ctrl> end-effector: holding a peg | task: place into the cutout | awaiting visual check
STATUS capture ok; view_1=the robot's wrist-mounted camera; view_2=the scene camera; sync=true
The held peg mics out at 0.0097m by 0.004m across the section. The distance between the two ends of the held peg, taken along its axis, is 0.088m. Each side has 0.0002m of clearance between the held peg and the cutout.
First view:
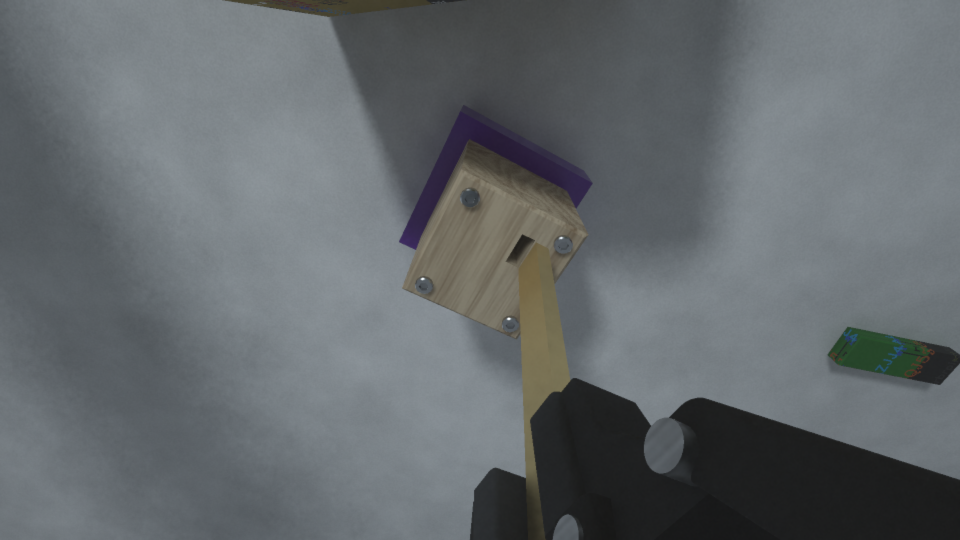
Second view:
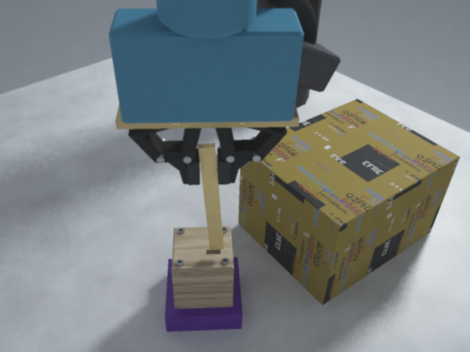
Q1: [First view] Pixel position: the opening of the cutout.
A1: [520, 251]

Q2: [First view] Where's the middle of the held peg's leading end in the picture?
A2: [533, 258]

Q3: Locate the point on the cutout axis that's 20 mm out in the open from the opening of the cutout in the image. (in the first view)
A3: [524, 284]

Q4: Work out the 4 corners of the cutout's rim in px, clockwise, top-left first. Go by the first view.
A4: [522, 234], [535, 240], [518, 267], [505, 261]

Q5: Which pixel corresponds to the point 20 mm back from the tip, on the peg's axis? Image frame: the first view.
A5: [537, 299]

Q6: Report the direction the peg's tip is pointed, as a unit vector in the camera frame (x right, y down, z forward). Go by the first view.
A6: [0.06, -0.51, 0.86]

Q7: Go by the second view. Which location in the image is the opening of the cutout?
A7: [213, 251]

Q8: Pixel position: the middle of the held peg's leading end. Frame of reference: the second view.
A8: [216, 247]

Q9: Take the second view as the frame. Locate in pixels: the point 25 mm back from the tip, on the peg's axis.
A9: [214, 222]

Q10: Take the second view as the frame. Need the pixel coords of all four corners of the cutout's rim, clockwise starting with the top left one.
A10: [206, 249], [220, 249], [220, 253], [206, 254]

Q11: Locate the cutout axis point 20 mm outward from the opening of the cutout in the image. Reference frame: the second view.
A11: [213, 231]

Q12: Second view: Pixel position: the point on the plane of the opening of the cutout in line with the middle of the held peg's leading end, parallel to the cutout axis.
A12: [216, 254]

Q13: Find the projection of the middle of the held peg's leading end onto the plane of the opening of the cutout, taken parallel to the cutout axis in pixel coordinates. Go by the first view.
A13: [531, 248]

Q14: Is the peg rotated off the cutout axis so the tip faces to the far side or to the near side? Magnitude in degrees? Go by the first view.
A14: 3 degrees to the near side

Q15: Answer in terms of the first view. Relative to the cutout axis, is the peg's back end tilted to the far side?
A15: yes

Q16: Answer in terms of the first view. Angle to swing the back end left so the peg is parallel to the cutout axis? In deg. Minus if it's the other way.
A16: -2

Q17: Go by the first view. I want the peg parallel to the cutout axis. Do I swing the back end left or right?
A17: right

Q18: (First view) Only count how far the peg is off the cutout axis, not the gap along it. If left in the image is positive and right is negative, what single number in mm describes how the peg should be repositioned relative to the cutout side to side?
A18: +3 mm

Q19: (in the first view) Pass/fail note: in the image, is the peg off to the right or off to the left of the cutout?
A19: Off to the right

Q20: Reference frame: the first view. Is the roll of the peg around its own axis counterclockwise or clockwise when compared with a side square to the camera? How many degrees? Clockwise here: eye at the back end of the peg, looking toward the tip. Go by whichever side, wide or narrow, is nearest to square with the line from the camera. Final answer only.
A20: 35 degrees clockwise
